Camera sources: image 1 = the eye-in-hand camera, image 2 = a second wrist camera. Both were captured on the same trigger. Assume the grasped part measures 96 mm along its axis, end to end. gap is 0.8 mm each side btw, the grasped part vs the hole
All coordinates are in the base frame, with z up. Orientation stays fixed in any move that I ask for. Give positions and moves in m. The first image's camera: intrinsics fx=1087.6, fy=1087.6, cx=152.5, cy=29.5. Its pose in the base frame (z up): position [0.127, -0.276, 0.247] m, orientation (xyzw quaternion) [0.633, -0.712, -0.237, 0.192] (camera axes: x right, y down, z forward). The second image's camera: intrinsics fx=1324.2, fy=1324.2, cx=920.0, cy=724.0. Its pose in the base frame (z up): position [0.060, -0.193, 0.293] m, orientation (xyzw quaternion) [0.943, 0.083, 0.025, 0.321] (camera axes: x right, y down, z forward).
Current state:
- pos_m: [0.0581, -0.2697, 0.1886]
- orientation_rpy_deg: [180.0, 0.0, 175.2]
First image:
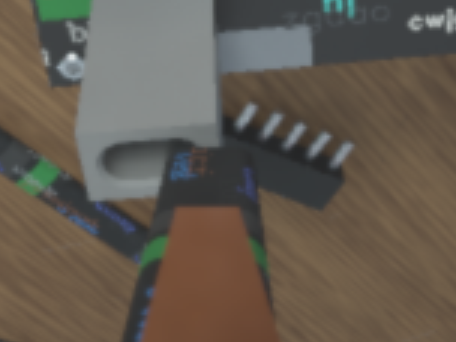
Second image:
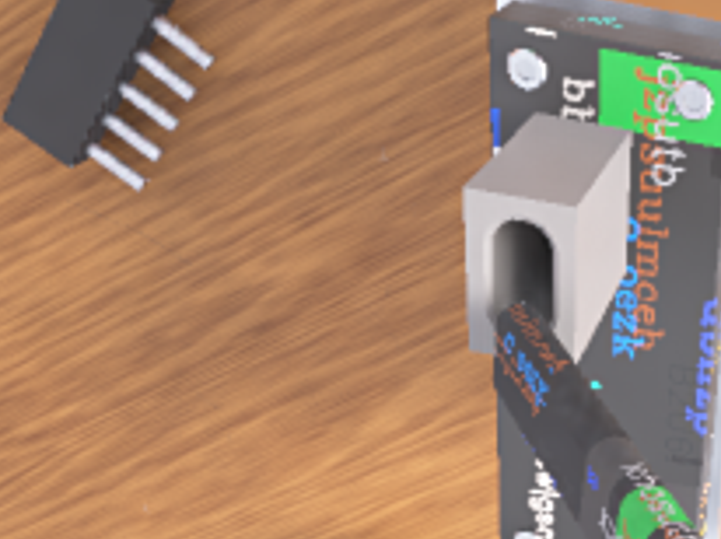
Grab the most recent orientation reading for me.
[180.0, 0.0, 175.2]
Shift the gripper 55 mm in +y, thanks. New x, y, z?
[0.0581, -0.2147, 0.1886]
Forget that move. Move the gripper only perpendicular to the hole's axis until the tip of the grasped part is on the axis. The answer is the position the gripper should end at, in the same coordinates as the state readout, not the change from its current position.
[0.0582, -0.2609, 0.1886]
